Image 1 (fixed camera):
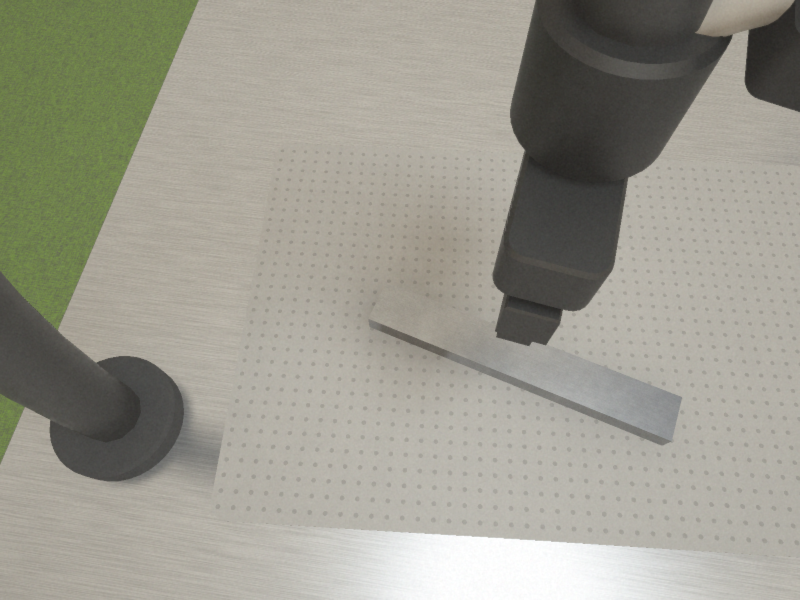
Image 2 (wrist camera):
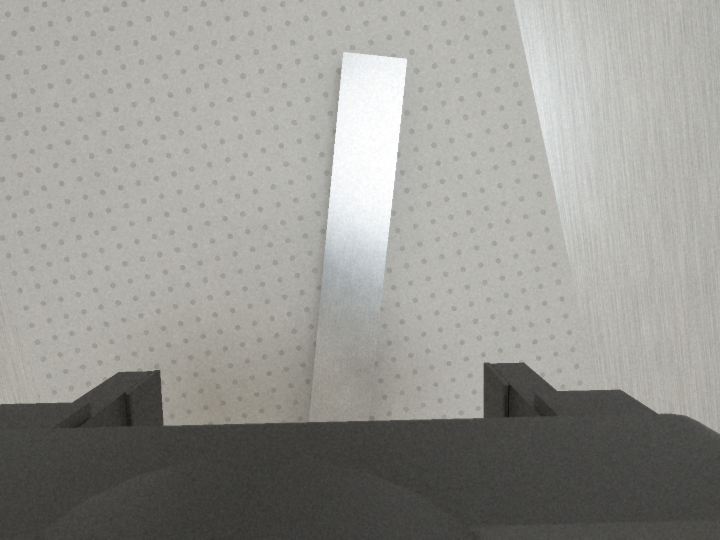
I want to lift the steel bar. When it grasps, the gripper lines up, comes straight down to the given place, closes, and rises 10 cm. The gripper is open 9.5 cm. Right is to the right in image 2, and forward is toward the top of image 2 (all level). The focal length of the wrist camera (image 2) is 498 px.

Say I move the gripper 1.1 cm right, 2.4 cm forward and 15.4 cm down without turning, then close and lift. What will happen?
It's held firmly, and lifts cleanly.

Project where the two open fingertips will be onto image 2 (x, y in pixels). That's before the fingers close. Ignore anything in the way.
[277, 265] and [435, 262]

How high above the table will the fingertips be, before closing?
0.4 cm
